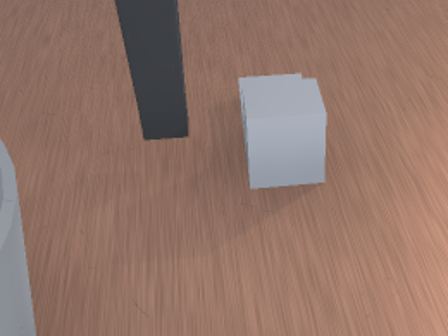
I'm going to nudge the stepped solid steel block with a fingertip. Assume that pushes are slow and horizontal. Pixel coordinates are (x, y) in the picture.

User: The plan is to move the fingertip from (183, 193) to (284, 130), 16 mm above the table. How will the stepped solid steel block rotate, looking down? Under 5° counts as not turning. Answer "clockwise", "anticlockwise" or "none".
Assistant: anticlockwise
